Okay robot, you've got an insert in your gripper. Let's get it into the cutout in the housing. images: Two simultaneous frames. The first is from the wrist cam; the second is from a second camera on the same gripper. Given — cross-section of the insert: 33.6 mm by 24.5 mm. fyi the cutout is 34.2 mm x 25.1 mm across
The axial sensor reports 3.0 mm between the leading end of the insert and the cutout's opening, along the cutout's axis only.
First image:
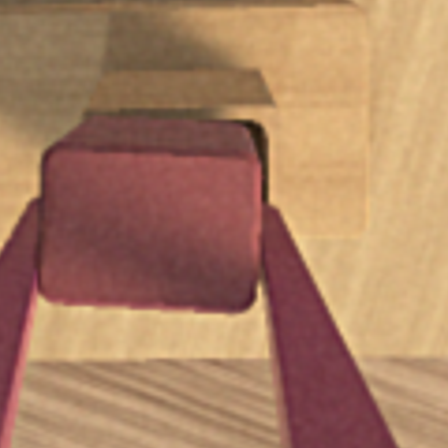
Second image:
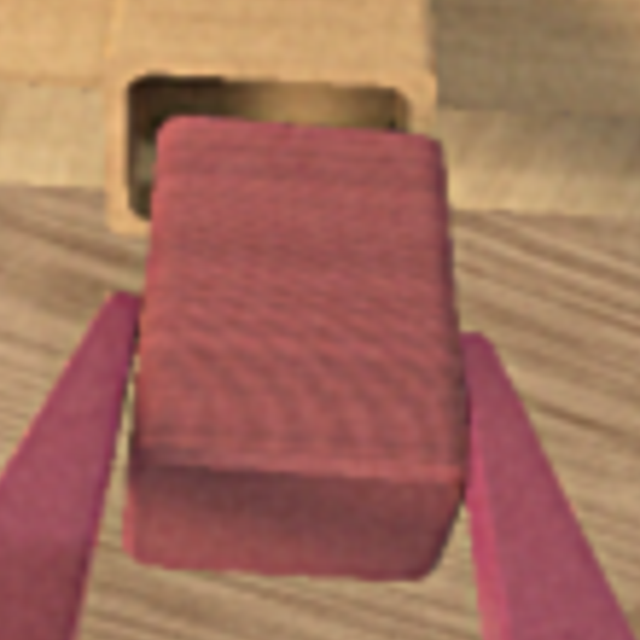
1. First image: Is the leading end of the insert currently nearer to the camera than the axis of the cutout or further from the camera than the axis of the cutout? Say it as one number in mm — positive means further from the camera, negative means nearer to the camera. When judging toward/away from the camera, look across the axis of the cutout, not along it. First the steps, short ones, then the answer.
The first image: leading end at [162, 182], cutout at [182, 183]
The second image: leading end at [294, 183], cutout at [265, 157]
Let g be the gap along the axis, d the offset away from the first image's camera, and s the offset to the right in the first image
s ≈ -3.8 mm
In the first image it looks -0.2 mm out along the axis: 0.28 g + 0.96 d + 0.03 s = -0.2
In the second image it looks 3.0 mm out along the axis: 0.69 g - 0.72 d - 0.05 s = 3.0
Solving: g = 3.1 mm, d = -1.0 mm
Final answer: -1.0
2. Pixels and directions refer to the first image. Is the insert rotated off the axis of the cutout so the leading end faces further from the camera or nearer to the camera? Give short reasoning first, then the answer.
If it were straight, the insert would be seen about 16° from end-on
It's seen about 10° from end-on
Its rear end leans 16 - 10 = 6° nearer to the camera, so its leading end points further from the camera
Final answer: further
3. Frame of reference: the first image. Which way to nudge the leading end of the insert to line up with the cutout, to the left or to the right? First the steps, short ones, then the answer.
Leading end at [162, 182], cutout at [182, 183]
Gap along the axis ≈ 3.0 mm
Pushed straight in, it lands at [162, 177]
Its miss has a component of 19.5 px to the left
Scale that way ≈ 5.08 px/mm
Offset = 19.5 / 5.08 = 3.8 mm
Final answer: right
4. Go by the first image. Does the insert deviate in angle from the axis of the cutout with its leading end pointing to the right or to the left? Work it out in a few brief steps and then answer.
Leading end at [162, 182]
30 mm back along its center line: [152, 211]
If it were straight, that would be at [157, 233]
The difference has a component of 6.0 px to the left
At about 6.13 px/mm, that's 6.0 / 6.13 = 1.0 mm
Its rear end leans asin(1.0 / 30) = 2° that way, so its leading end points to the right
Final answer: right
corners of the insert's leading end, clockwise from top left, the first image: [84, 121], [245, 128], [241, 243], [80, 235]
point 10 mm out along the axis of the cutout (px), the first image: [181, 198]
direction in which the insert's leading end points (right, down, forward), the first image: [0.07, 0.03, 1.00]
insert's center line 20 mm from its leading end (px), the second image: [293, 325]
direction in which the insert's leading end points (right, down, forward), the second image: [0.01, -0.70, 0.71]
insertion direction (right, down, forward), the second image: [0.03, -0.61, 0.79]
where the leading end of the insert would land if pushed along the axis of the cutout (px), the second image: [295, 166]
